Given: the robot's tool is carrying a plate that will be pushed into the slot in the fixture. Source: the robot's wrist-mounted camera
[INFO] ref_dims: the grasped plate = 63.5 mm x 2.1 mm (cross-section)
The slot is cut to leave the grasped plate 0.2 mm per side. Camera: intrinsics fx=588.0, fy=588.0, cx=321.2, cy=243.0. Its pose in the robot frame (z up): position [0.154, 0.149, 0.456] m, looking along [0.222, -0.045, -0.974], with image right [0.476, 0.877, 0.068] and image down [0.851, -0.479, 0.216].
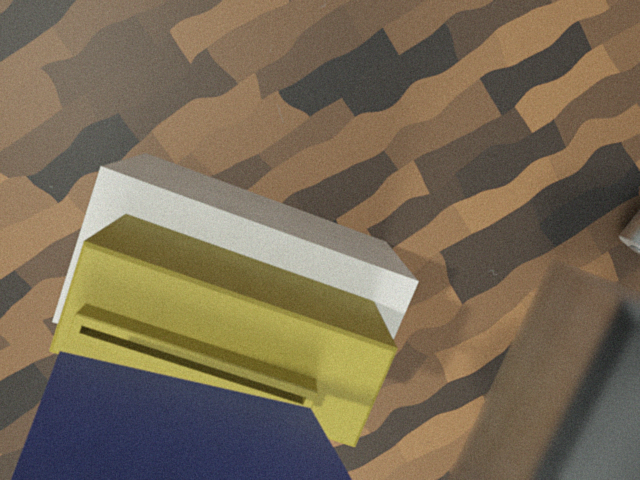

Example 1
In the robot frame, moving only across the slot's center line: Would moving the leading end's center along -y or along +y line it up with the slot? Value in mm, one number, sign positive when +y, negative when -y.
-2.4

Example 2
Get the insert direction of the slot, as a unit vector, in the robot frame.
[0.00, 0.00, -1.00]

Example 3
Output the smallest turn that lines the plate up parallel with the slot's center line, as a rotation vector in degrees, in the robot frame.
[11, -5, 0]

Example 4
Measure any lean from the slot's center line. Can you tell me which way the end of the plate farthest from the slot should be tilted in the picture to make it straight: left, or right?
Left

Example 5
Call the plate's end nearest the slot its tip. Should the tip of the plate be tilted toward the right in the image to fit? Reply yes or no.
yes

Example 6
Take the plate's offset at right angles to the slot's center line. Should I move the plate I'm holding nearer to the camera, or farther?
I should move it farther.

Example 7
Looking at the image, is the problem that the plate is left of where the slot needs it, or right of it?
It's right of it.

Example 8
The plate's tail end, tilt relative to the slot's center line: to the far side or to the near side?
Near side

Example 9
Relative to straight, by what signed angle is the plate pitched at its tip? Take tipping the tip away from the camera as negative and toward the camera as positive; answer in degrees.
-5°
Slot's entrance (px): (195, 366)
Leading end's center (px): (192, 384)
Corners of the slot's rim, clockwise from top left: (82, 325), (305, 397), (302, 404), (80, 333)
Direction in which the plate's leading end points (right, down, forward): [-0.28, -0.19, 0.94]
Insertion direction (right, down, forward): [-0.07, -0.22, 0.97]
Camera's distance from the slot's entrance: 16.8 cm
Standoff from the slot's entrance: 15.8 mm
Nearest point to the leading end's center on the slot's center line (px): (186, 393)
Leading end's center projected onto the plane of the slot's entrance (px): (201, 358)
